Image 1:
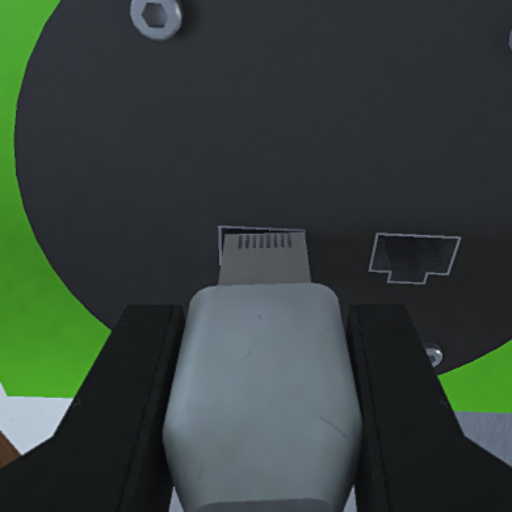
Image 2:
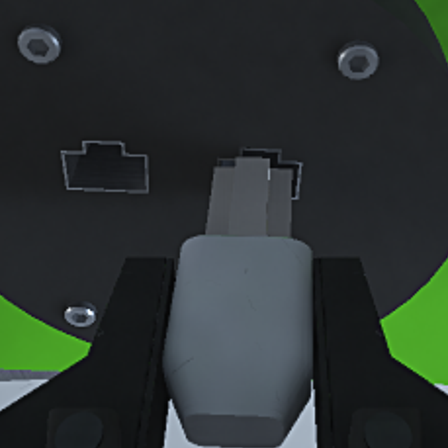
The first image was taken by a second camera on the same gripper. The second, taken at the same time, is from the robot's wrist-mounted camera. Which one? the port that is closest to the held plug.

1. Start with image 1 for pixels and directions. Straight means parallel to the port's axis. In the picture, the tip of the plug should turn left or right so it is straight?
right

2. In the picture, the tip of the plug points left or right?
left

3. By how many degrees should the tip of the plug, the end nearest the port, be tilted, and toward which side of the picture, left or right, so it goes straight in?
2° to the right

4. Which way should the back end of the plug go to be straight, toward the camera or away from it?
Away from the camera, by 5°.

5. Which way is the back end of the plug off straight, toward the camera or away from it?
Toward the camera, by 5°.

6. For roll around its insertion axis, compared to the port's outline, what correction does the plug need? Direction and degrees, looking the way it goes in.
Clockwise 3°

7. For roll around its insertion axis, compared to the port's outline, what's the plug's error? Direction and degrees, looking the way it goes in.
Counterclockwise 3°

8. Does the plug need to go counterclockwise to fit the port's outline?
No

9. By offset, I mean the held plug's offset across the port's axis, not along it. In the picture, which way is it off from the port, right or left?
right

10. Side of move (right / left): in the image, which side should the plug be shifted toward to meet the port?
Left
